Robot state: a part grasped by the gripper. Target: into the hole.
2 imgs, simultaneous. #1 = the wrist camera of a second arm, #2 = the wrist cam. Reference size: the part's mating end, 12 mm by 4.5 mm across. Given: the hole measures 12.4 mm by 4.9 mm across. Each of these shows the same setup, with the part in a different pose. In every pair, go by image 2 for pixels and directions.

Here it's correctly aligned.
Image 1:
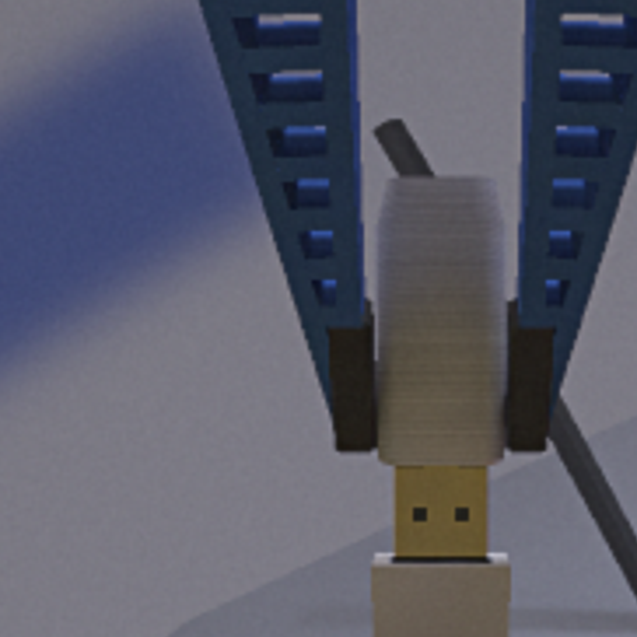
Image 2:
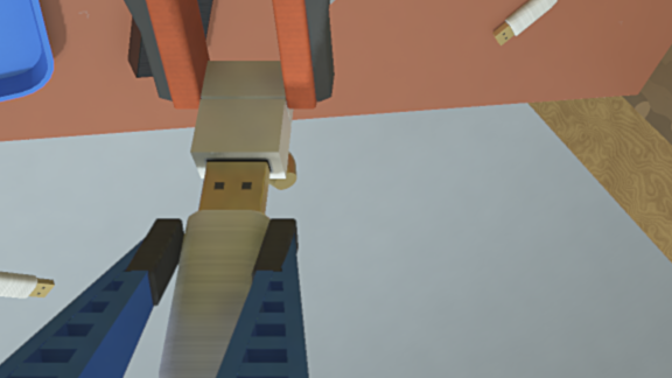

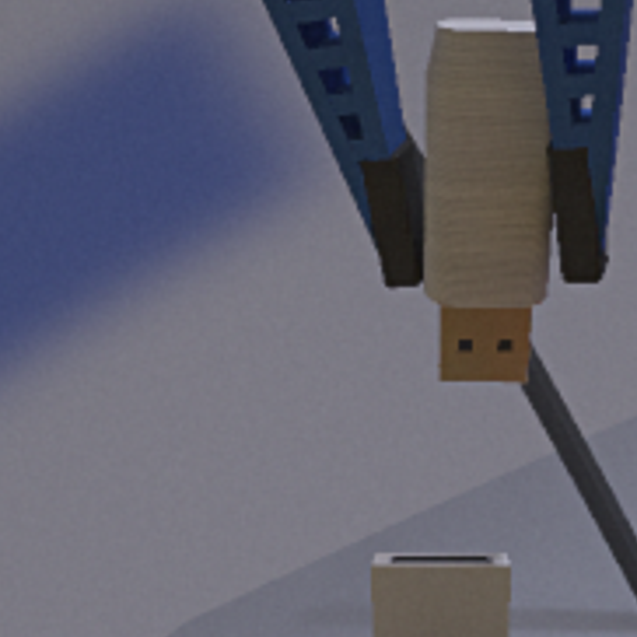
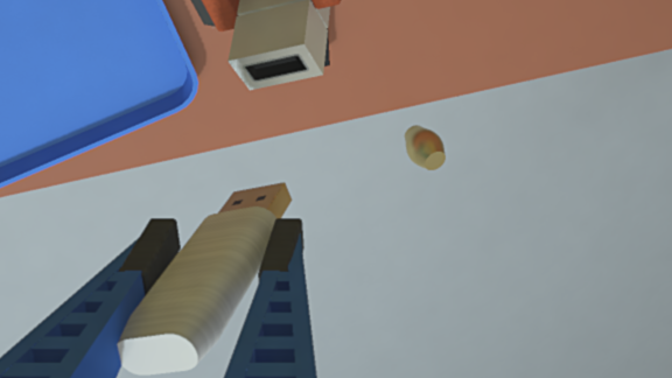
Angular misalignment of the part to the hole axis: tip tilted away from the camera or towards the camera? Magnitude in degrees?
Away, 25°
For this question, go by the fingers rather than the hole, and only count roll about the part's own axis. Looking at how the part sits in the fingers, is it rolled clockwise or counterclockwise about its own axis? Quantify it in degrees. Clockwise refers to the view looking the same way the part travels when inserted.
Counterclockwise, 16°
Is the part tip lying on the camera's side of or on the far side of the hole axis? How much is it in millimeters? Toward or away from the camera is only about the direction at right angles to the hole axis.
Far side, 13 mm
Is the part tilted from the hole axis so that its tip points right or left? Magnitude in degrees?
Right, 15°
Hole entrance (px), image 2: (276, 68)
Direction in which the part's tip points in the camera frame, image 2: [0.16, -0.46, 0.87]

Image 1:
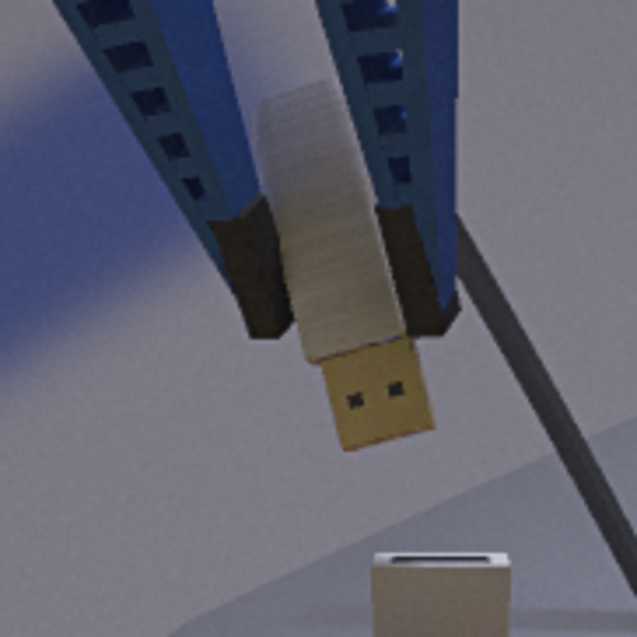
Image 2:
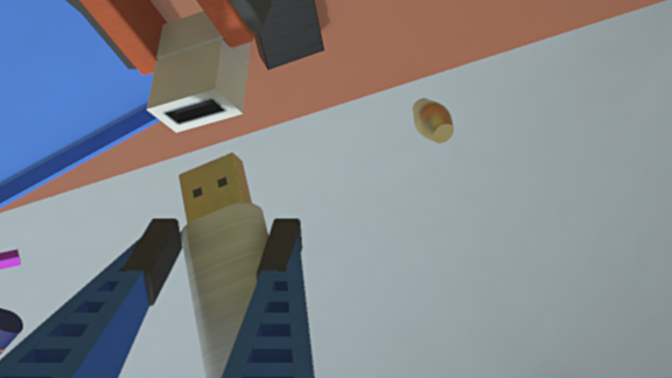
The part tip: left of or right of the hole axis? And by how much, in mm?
Right, 5 mm
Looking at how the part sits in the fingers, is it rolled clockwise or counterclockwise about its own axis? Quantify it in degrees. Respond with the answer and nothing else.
Counterclockwise, 15°
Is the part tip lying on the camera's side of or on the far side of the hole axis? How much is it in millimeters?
Camera's side, 4 mm
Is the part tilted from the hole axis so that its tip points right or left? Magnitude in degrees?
Left, 16°
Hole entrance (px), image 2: (194, 111)
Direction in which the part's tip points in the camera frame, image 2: [-0.30, -0.83, 0.47]

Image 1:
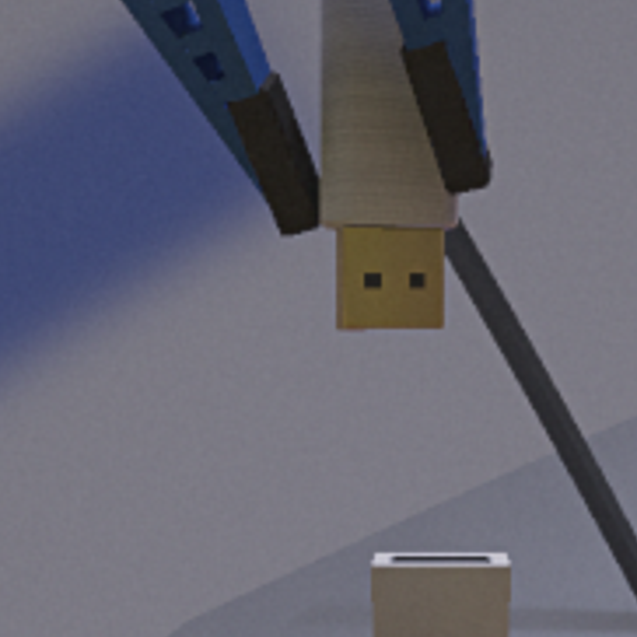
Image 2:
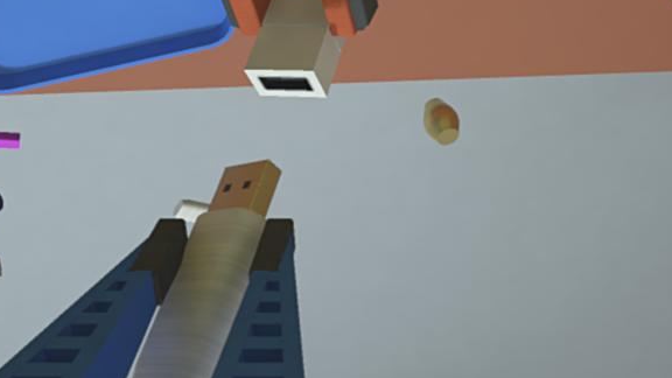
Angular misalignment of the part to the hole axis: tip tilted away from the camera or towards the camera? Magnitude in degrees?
Away, 2°
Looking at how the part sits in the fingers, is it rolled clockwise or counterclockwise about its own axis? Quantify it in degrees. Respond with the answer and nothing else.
Counterclockwise, 31°
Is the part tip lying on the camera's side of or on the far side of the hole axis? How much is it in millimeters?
Camera's side, 12 mm
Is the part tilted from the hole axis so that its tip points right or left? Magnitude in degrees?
Right, 1°
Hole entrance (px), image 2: (285, 83)
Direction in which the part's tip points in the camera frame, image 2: [0.21, -0.81, 0.54]

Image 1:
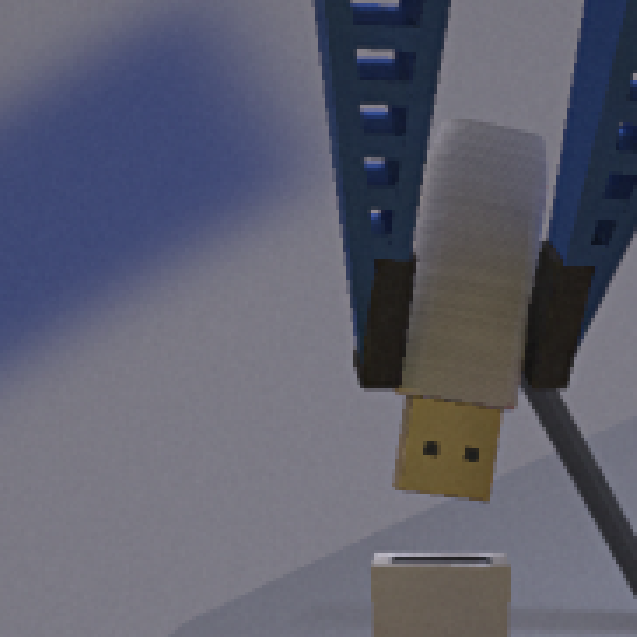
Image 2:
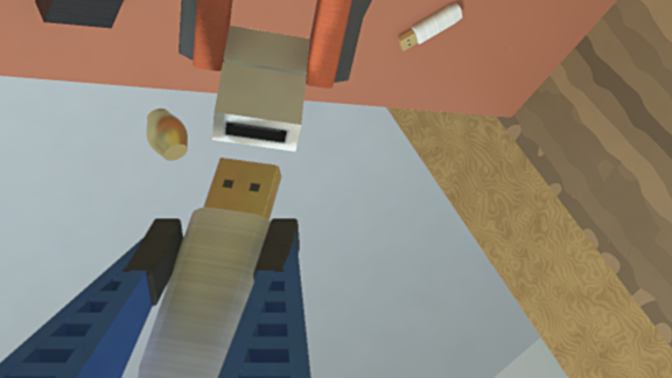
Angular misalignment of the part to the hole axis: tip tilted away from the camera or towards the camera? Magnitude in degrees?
Towards, 5°
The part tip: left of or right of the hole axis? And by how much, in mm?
0 mm
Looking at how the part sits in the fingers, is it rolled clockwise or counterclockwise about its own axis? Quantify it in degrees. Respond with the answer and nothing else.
0°
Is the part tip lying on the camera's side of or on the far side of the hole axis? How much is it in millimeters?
0 mm
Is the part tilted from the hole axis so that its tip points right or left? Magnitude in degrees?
Right, 8°
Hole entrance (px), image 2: (256, 132)
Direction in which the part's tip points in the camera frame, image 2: [0.16, -0.84, 0.52]

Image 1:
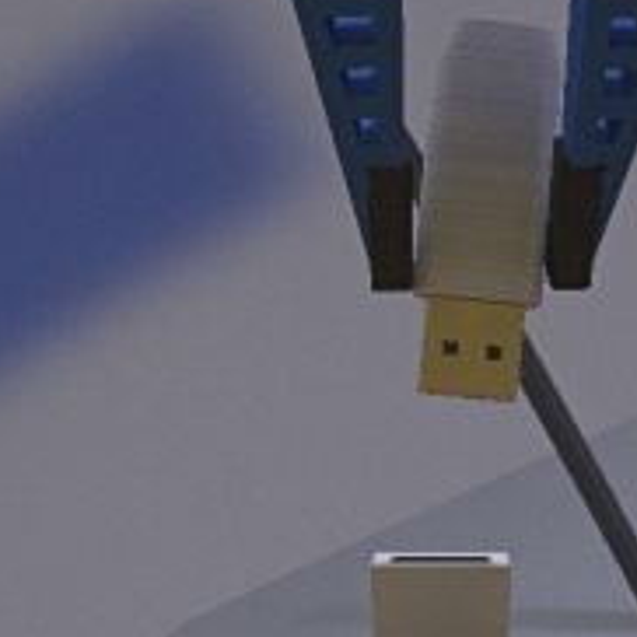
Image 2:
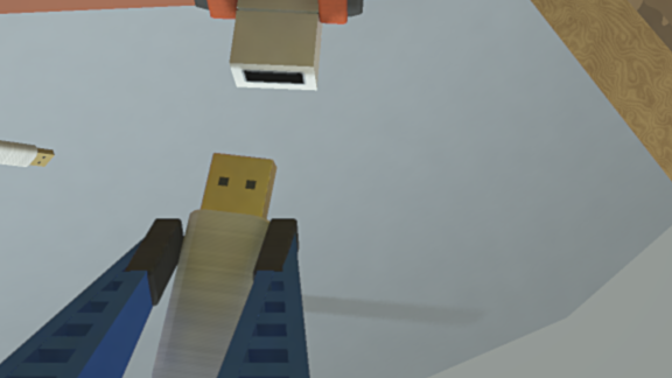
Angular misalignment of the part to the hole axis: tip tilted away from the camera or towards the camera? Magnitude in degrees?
Towards, 5°
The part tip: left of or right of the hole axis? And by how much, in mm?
Left, 4 mm
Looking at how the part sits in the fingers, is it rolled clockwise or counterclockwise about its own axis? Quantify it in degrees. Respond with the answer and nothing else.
0°
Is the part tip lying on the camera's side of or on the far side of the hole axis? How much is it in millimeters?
Camera's side, 3 mm
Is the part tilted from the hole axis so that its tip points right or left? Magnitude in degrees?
Right, 5°
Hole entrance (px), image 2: (274, 77)
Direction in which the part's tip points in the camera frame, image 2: [0.12, -0.93, 0.35]
